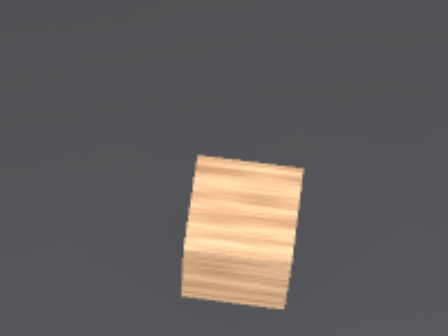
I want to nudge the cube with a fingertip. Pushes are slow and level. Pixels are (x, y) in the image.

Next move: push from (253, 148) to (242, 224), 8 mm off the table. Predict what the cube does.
It slides along with almost no turn.

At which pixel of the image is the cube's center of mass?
(241, 233)

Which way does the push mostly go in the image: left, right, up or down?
down
